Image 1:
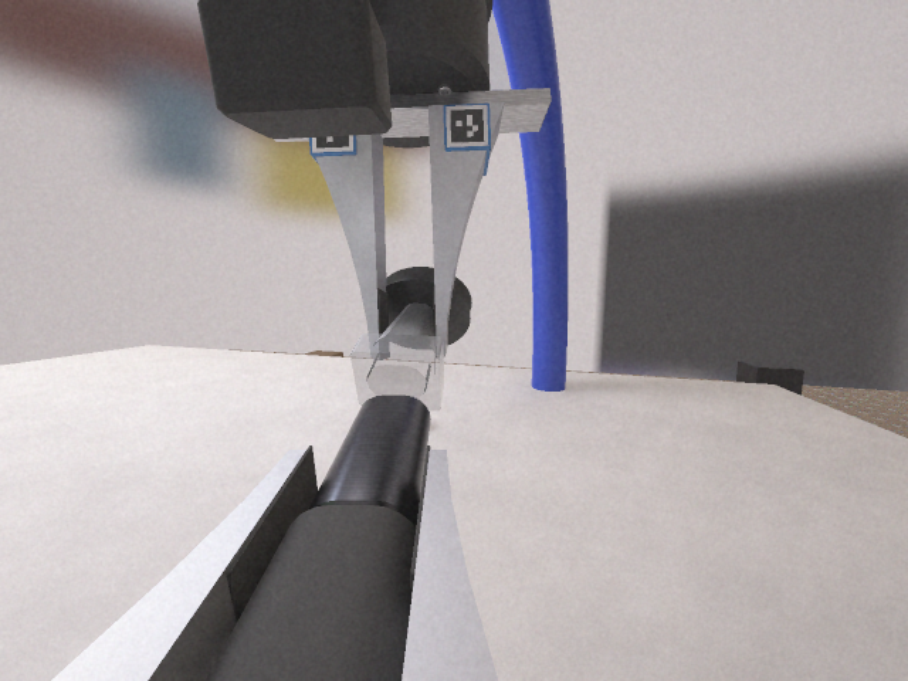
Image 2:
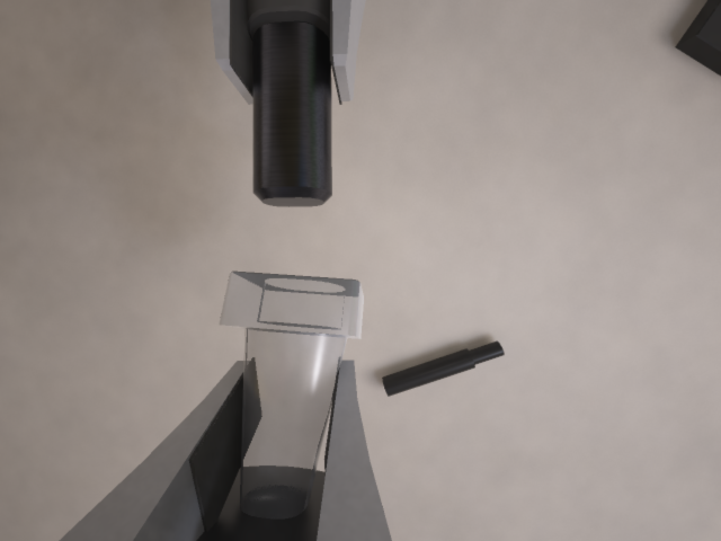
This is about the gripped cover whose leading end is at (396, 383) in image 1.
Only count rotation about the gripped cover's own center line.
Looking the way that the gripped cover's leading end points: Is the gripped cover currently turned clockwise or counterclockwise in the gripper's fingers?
Counterclockwise
